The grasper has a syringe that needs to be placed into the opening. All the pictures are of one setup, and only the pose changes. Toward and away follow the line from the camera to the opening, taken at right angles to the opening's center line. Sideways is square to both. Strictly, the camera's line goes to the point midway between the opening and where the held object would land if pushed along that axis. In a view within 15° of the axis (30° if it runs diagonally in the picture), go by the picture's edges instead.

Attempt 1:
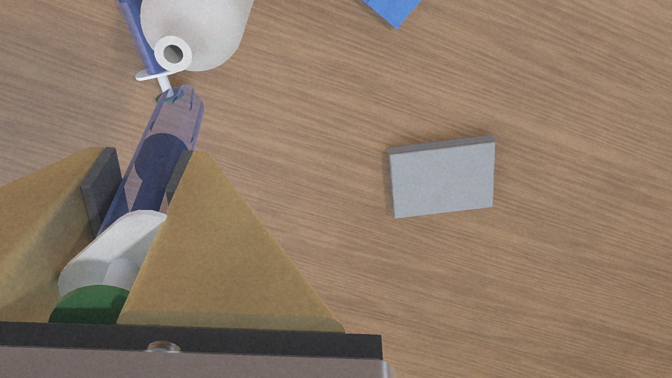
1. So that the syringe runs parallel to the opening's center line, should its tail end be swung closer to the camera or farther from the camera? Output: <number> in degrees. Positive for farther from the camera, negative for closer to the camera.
+4

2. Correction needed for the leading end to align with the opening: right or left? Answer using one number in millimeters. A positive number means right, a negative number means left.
-8.7

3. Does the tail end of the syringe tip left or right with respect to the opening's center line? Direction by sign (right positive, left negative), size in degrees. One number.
+2

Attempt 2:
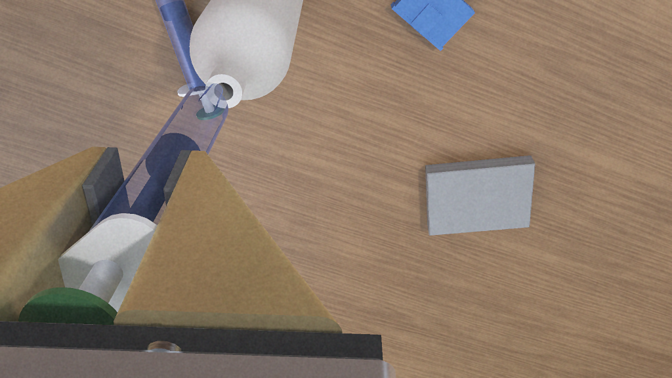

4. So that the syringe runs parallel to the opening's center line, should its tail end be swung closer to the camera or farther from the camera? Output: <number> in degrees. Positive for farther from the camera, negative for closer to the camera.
+3

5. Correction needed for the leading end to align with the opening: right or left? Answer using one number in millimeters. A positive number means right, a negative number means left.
+2.4

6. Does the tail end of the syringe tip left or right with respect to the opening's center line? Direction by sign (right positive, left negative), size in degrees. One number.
-3

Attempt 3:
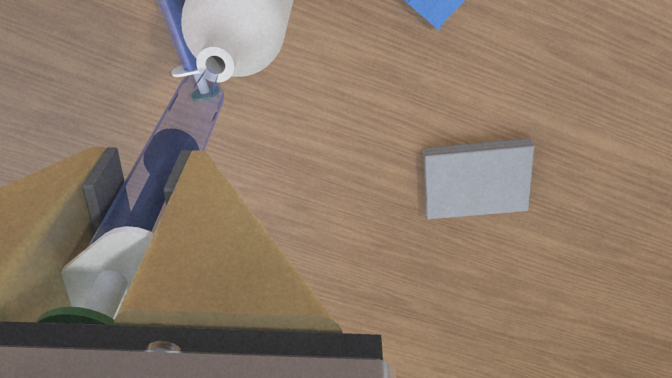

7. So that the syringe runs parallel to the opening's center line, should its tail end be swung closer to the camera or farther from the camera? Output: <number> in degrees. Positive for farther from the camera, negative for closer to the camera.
0

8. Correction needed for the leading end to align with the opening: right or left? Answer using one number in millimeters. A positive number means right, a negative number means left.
0.0

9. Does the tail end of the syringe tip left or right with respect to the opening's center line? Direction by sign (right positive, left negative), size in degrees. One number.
0

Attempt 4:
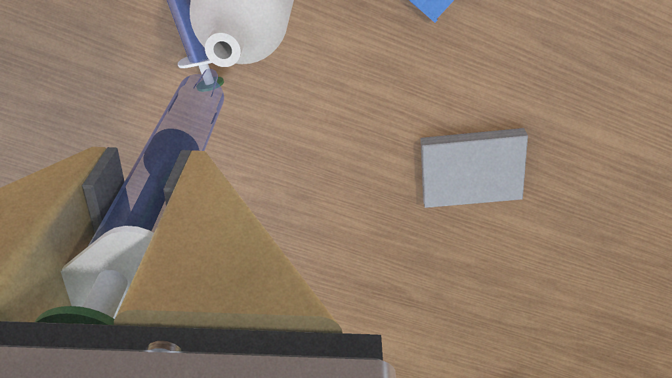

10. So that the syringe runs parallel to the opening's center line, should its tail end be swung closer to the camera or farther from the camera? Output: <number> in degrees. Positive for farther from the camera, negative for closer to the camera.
0

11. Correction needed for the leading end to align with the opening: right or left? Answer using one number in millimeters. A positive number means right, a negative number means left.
0.0

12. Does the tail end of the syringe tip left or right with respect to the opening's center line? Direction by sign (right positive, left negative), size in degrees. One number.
0

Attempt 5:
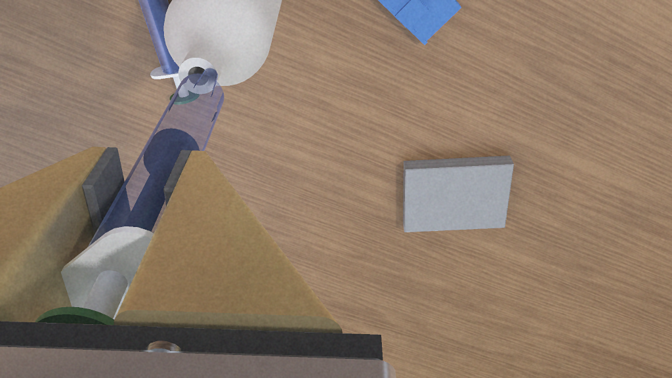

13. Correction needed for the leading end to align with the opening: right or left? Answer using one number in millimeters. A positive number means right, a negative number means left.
-3.2

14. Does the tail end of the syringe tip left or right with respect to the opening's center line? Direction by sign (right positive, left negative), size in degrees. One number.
-1

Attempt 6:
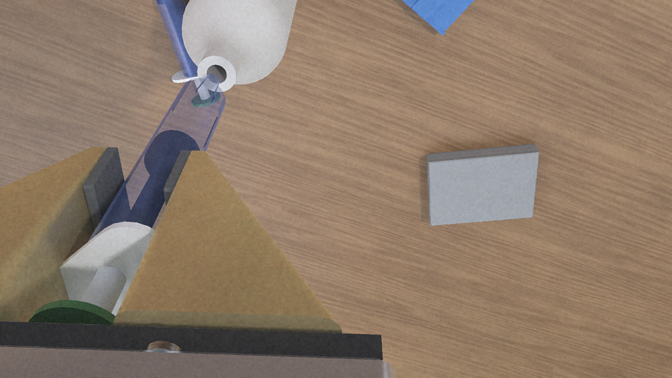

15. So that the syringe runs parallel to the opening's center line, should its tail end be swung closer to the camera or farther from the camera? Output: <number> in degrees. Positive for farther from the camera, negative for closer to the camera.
+1

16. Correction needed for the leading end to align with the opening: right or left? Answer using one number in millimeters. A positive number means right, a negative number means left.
+0.4

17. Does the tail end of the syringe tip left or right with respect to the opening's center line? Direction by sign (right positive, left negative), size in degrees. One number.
-1

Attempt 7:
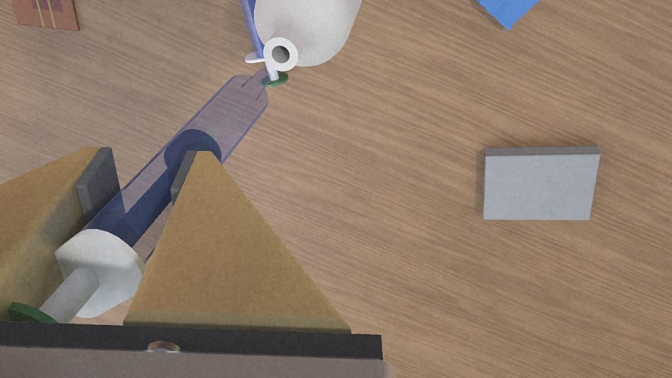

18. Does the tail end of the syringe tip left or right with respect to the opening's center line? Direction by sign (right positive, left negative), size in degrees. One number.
-5

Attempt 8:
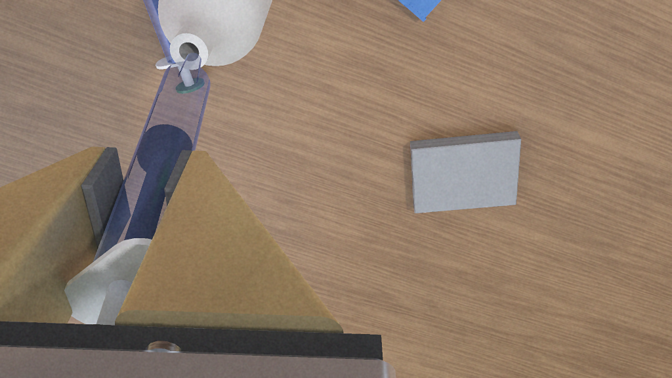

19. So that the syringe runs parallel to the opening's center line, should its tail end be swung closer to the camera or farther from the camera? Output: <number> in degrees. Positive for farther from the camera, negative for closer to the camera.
-2

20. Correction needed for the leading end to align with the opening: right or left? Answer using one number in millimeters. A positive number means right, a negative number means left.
-2.3

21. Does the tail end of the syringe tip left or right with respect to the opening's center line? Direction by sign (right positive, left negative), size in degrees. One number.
+6
